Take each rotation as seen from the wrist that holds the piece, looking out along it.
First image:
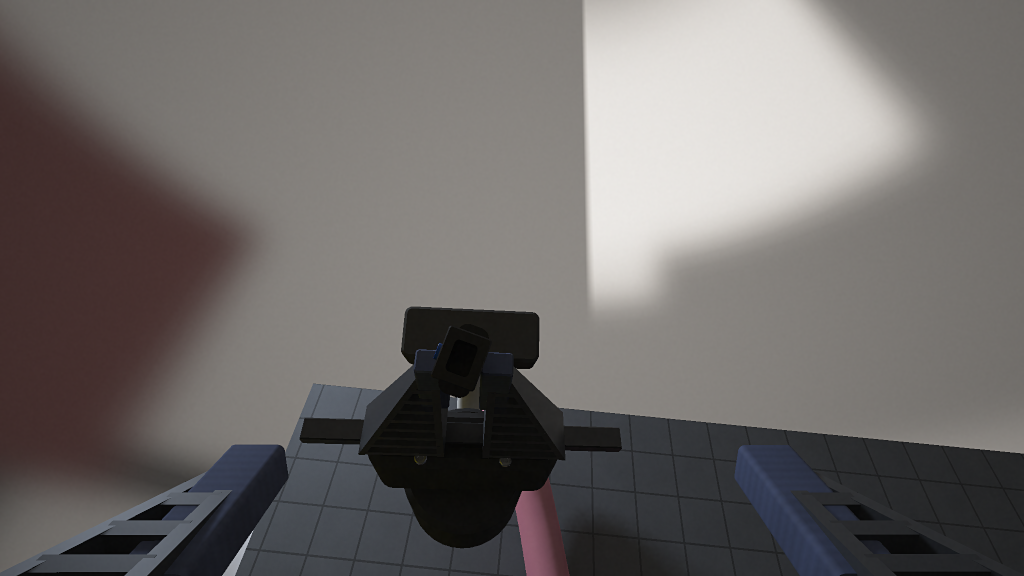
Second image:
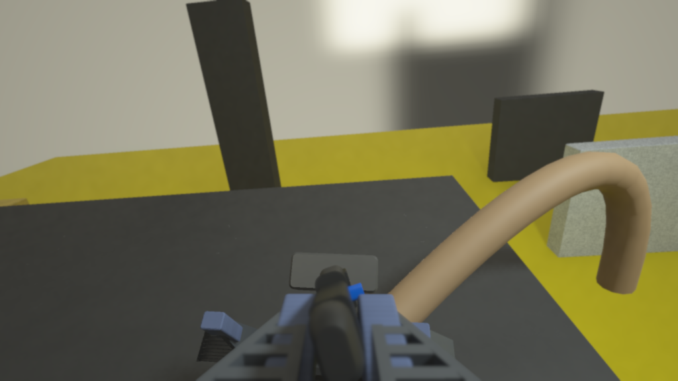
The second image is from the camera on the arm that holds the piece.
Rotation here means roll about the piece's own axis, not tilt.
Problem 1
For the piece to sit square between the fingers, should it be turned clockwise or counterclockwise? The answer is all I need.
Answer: clockwise

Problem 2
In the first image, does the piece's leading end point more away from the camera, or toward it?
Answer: toward

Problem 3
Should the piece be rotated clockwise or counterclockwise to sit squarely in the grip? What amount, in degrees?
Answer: clockwise, 18 deg
